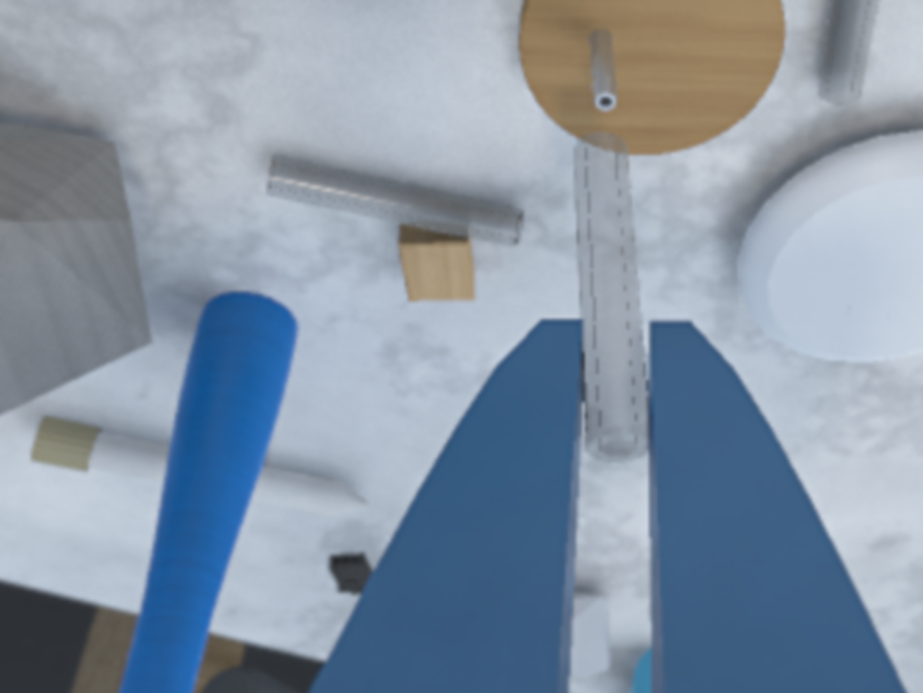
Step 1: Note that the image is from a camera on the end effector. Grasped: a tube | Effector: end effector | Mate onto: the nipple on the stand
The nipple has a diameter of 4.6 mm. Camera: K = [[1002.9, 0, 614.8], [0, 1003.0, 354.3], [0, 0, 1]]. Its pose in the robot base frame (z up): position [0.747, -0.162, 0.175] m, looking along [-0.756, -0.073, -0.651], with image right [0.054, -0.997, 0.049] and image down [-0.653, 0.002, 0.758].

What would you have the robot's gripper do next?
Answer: Tilt the tube's back end 9° towards the camera, pivoting on its leading end. Move the tube 1 mm right and 3 mm away from the camera. Then push it straight on.

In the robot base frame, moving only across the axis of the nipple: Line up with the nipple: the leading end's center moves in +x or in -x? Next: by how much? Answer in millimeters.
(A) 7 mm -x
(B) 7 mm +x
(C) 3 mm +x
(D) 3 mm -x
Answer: D

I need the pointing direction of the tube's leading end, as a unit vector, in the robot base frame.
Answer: [0.16, 0.01, -0.99]

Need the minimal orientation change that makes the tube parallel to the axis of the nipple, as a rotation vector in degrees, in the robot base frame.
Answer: [-1, 9, 0]

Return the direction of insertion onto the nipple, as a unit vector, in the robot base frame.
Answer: [0.00, 0.00, -1.00]
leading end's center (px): (600, 150)
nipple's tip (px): (605, 101)
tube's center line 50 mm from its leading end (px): (617, 421)
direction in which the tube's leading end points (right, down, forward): [-0.05, -0.85, 0.52]
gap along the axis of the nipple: 17 mm
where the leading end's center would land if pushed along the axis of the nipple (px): (596, 89)
